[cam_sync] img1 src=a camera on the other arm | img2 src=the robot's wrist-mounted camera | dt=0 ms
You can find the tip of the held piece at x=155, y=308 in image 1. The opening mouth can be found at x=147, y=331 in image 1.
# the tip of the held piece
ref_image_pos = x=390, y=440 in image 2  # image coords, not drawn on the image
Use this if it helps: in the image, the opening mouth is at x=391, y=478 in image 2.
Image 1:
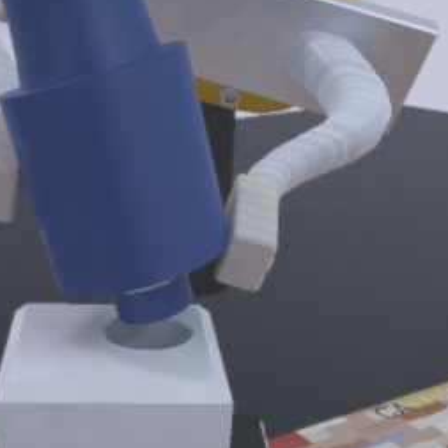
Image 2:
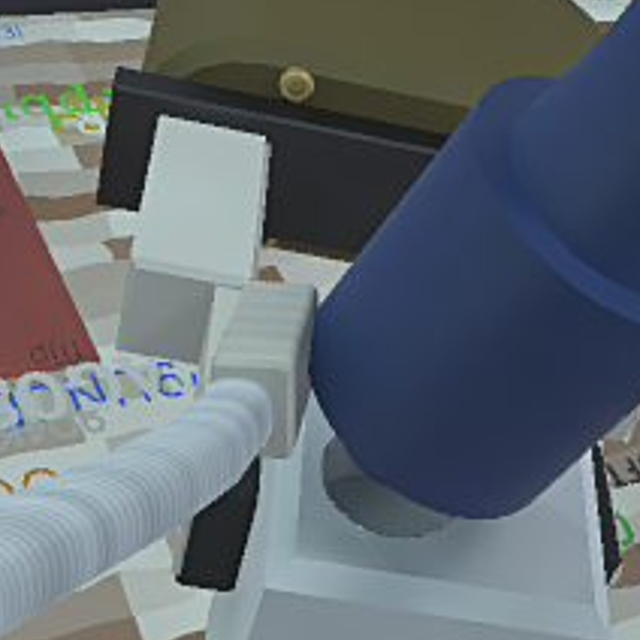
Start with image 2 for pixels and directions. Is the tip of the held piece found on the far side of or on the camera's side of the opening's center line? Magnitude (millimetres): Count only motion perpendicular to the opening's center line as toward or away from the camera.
Far side, 0.7 mm

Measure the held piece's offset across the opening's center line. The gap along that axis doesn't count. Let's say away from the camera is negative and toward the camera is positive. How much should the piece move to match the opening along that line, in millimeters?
+0.7 mm

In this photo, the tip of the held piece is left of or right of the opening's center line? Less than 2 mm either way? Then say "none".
none

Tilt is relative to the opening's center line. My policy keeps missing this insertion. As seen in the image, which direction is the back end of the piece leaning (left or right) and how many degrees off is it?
Right, 16 degrees

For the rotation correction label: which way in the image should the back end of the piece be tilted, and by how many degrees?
Left, 16°

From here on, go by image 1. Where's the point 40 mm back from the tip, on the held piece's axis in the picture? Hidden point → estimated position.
x=83, y=42

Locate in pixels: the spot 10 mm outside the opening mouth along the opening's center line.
x=148, y=271

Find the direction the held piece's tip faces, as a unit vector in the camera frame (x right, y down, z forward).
[0.27, 0.87, 0.41]

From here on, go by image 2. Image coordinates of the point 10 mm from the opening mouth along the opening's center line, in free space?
x=417, y=412

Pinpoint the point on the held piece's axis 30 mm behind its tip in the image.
x=569, y=248

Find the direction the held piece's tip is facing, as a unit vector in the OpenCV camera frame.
[-0.49, 0.57, 0.66]

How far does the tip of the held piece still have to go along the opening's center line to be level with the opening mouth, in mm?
4.2 mm

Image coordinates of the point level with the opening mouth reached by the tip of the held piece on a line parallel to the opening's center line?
x=380, y=468

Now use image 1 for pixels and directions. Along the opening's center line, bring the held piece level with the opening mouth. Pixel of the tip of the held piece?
x=155, y=333
